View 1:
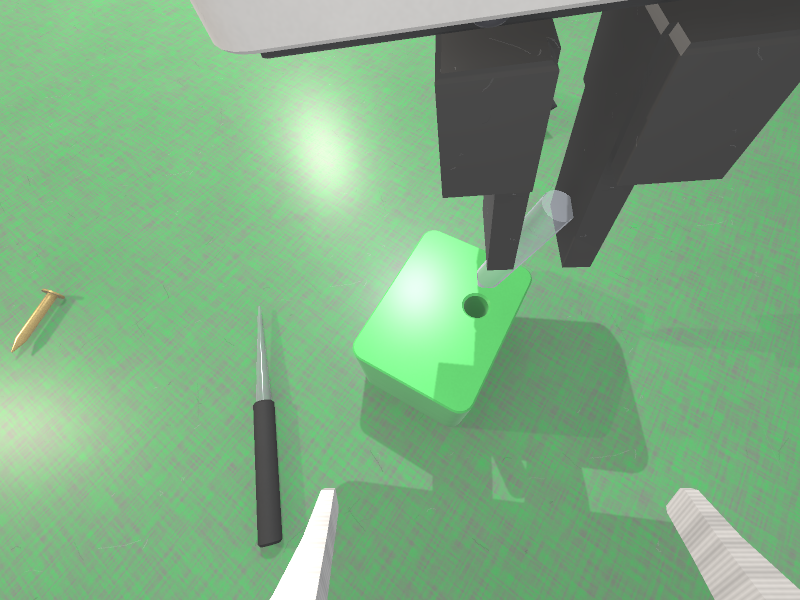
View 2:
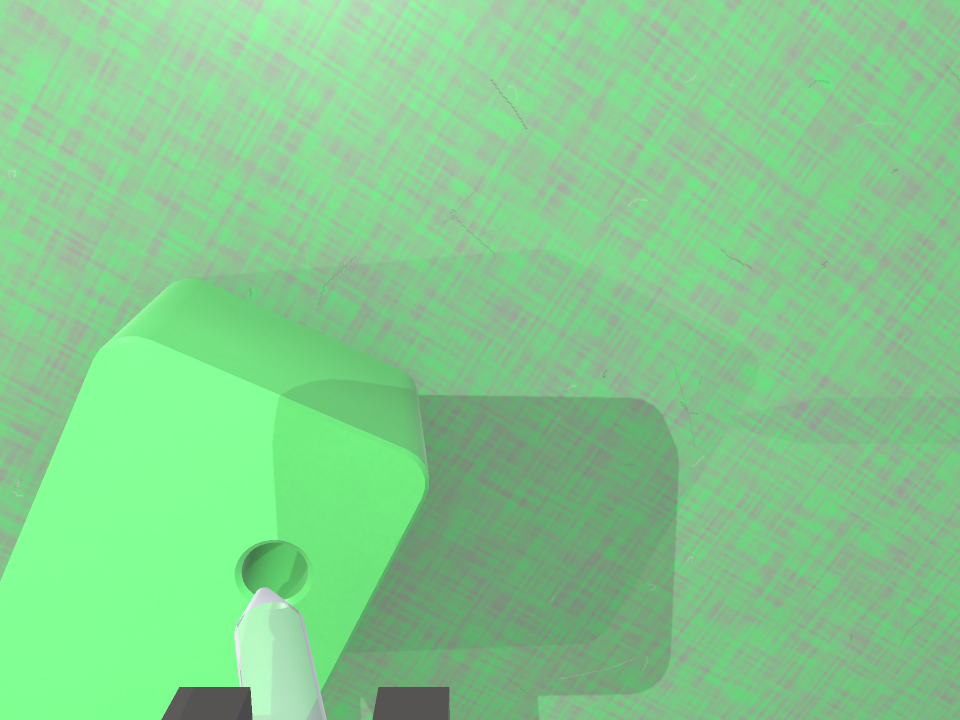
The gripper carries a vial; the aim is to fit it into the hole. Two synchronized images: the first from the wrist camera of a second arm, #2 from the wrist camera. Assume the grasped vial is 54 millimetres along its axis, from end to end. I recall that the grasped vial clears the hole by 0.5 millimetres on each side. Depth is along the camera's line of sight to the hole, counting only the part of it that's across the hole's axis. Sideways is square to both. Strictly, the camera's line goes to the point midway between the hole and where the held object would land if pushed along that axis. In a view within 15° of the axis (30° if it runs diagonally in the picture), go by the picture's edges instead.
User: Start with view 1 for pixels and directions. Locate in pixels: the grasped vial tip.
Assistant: x=480, y=284
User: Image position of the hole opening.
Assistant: x=476, y=305
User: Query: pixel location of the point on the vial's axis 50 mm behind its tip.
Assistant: x=550, y=214
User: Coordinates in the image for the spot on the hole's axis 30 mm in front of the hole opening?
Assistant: x=489, y=268
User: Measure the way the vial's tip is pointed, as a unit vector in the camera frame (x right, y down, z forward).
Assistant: [-0.16, 0.33, 0.93]
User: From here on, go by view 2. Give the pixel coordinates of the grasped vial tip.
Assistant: x=263, y=594
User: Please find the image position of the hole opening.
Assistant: x=274, y=575
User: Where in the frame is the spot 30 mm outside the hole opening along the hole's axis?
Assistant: x=248, y=699
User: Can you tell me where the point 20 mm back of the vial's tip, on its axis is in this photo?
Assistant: x=280, y=691
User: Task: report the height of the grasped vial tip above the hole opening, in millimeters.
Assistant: 12 mm
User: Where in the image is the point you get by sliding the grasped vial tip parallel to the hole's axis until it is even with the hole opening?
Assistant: x=272, y=553
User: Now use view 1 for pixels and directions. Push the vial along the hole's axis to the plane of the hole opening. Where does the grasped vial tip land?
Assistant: x=476, y=297
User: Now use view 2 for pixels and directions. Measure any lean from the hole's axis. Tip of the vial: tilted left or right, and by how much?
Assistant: Left by 13°
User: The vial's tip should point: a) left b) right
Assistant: b
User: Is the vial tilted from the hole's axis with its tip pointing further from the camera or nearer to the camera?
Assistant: nearer
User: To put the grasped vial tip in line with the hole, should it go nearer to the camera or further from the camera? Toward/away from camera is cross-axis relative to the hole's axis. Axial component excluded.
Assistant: further
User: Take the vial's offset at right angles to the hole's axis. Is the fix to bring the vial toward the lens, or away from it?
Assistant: Away from the lens, 4 mm.
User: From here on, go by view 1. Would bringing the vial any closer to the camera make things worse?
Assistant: No
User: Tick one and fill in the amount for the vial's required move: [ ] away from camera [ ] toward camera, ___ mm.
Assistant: Toward camera, 4 mm
